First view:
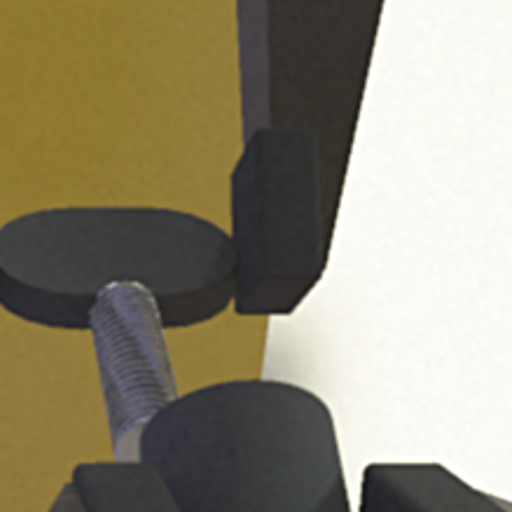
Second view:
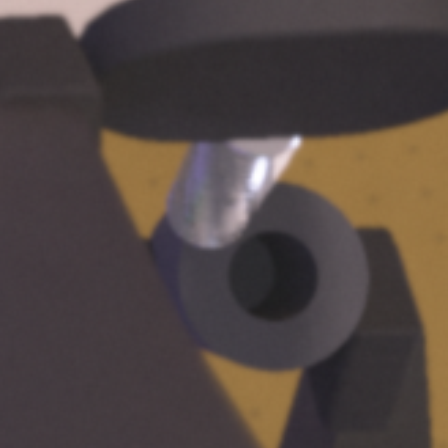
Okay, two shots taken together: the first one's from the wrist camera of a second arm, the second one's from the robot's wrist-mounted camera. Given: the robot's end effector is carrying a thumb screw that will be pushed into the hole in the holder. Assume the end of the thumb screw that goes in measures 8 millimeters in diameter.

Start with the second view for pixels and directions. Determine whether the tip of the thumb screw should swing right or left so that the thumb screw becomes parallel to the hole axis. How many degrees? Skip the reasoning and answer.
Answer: left, 1 degree
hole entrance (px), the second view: (273, 276)
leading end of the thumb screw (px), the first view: (152, 449)
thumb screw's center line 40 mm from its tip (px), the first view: (109, 251)
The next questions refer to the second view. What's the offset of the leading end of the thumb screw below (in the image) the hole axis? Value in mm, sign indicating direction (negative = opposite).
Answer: -6.3
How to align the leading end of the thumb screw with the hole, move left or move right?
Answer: right
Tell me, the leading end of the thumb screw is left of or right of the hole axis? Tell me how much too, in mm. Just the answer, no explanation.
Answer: left, 7.0 mm
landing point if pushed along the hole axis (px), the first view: (155, 477)
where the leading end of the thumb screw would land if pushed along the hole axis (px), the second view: (199, 210)
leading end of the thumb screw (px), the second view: (206, 210)
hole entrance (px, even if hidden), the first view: (235, 438)
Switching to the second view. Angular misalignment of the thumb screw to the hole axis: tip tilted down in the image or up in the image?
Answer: down
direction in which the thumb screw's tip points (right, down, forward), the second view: [0.04, 0.36, 0.93]
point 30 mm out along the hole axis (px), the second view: (362, 286)
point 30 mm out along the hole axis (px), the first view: (200, 214)
